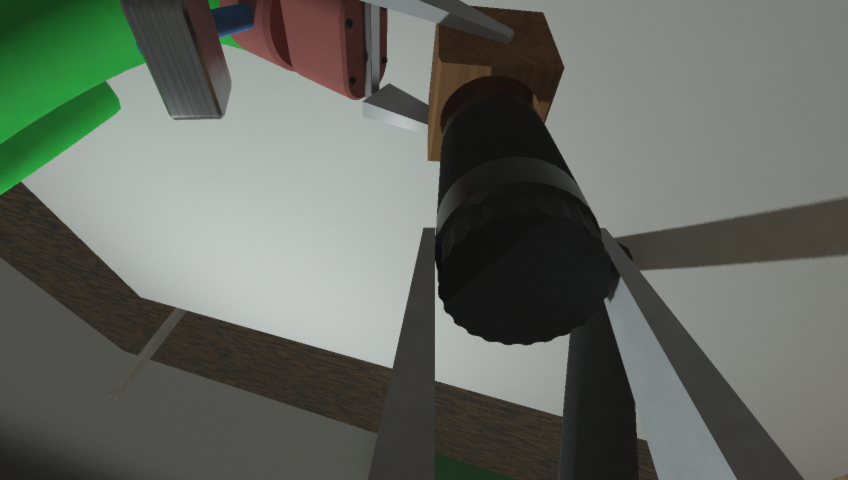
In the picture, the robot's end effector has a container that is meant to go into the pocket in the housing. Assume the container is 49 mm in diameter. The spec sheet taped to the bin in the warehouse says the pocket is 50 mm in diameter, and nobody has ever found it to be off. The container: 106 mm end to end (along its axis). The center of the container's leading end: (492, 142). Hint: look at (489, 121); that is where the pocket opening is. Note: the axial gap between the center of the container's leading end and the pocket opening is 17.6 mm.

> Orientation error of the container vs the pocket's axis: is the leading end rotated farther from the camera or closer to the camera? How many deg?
farther, 17 degrees
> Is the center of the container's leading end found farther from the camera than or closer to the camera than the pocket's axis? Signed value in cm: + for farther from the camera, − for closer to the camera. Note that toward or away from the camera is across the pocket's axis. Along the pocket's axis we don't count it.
0.0
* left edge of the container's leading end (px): (446, 151)
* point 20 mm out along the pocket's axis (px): (492, 146)
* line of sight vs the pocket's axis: 35 degrees
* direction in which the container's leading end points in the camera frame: [0.06, -0.56, 0.83]
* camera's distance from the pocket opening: 22.4 cm
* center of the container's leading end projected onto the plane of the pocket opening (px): (489, 121)
